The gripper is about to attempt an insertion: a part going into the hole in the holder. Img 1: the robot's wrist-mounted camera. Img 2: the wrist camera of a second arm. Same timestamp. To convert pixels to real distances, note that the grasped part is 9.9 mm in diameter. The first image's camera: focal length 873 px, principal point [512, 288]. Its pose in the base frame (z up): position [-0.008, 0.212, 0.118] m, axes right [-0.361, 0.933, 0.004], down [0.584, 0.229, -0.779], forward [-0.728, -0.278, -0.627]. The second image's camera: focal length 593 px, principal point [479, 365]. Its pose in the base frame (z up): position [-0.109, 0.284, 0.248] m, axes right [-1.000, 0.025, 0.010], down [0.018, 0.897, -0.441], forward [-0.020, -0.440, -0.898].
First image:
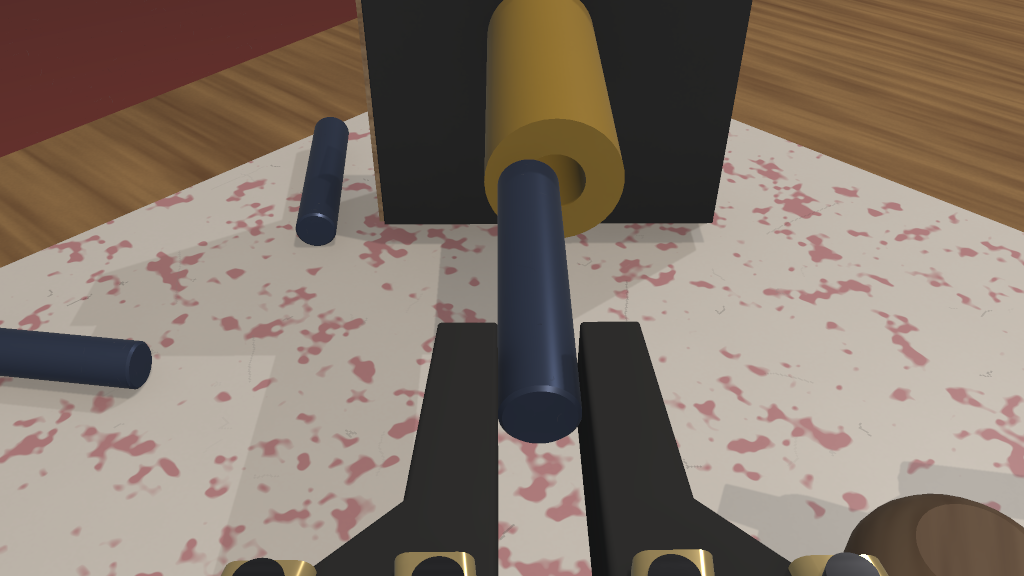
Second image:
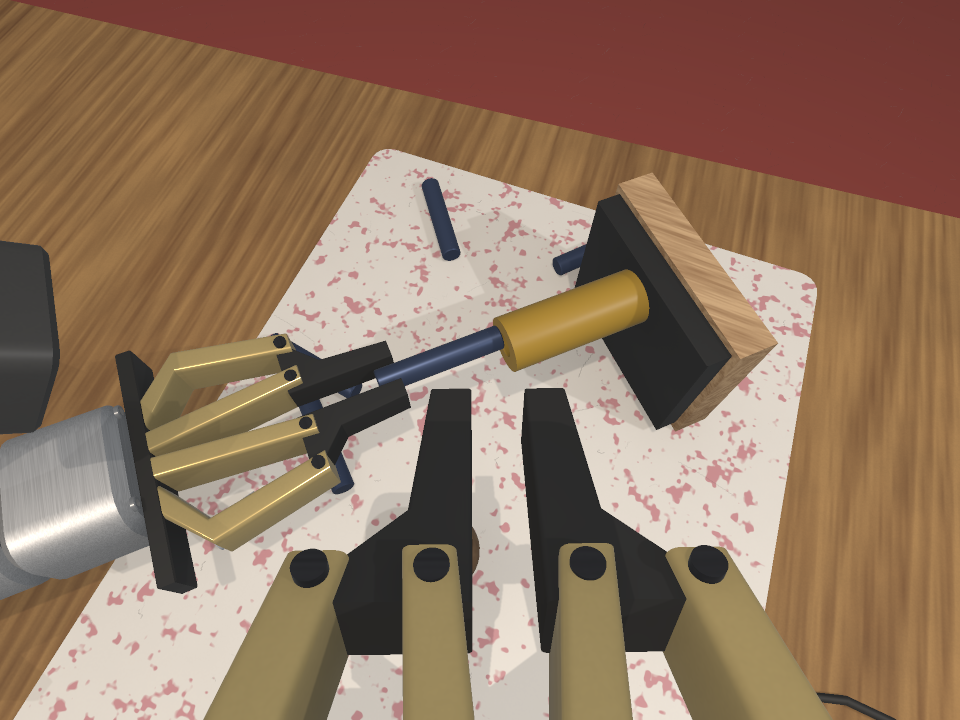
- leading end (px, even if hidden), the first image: [528, 184]
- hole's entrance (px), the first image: [554, 181]
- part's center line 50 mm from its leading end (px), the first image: [539, 414]
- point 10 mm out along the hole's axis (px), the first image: [557, 216]
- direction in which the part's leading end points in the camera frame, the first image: [-0.01, -0.63, 0.78]
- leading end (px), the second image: [499, 336]
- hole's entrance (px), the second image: [504, 344]
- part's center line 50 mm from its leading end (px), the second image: [379, 382]
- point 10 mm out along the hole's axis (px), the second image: [481, 353]
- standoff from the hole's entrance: 0.0 cm
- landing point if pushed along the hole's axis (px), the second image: [500, 336]
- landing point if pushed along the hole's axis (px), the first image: [528, 183]

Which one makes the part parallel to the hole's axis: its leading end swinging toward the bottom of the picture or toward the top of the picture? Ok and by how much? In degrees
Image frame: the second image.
0°

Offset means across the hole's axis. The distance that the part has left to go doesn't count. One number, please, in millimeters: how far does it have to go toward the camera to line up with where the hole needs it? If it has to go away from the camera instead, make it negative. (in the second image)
+2 mm
